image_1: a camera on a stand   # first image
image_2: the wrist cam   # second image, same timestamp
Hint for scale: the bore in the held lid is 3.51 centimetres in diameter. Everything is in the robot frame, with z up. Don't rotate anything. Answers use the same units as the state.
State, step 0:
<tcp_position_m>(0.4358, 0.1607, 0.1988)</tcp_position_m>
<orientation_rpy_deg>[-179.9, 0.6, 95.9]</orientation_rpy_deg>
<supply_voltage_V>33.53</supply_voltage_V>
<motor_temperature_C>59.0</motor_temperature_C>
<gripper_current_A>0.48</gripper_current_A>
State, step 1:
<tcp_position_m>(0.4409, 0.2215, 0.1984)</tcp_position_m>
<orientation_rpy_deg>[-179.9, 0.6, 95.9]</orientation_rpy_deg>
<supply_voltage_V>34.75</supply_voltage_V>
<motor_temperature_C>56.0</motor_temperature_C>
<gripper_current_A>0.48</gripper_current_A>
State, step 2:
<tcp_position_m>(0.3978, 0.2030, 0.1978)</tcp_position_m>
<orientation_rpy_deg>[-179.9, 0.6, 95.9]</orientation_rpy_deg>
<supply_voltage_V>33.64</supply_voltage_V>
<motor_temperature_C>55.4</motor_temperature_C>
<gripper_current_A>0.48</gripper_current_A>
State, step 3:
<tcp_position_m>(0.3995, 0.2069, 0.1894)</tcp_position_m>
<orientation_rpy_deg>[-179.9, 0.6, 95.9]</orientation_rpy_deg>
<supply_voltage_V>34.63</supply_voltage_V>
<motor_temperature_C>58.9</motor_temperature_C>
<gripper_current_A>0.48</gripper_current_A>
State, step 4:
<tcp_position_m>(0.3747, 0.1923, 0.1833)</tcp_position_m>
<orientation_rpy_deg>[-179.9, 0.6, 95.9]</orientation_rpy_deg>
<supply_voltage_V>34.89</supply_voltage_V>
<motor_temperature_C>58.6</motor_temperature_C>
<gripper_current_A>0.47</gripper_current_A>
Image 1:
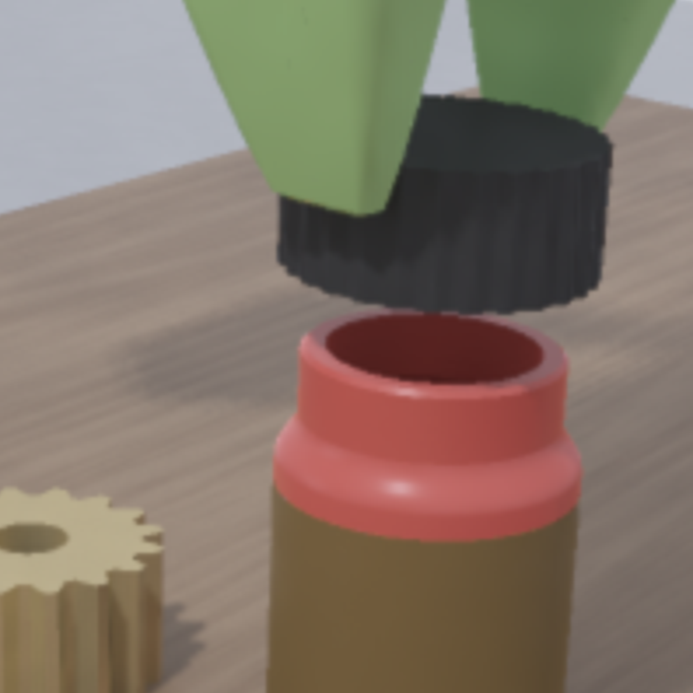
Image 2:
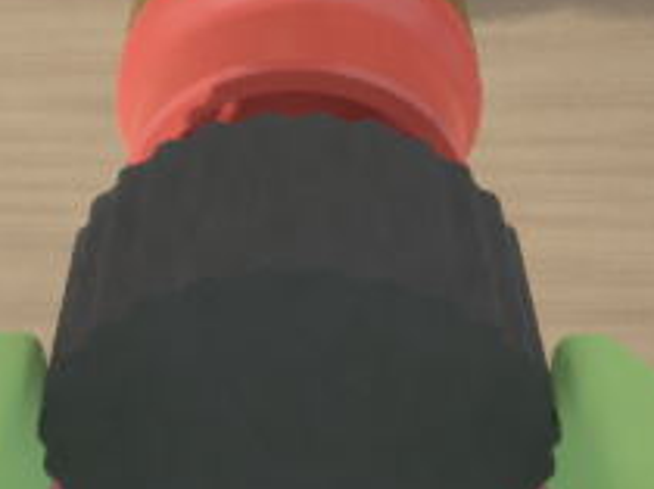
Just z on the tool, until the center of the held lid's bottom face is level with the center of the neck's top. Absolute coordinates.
(0.3747, 0.1923, 0.1725)
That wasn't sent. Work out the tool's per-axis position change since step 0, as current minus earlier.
(-0.0611, 0.0316, -0.0155)
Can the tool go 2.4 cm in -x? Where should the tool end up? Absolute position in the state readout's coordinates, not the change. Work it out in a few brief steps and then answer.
Now at (0.3747, 0.1923, 0.1833)
Move by (-0.0240, 0.0000, 0.0000)
x: 0.3747 - 0.0240 = 0.3507
y: 0.1923 + 0.0000 = 0.1923
z: 0.1833 + 0.0000 = 0.1833
Final answer: (0.3507, 0.1923, 0.1833)
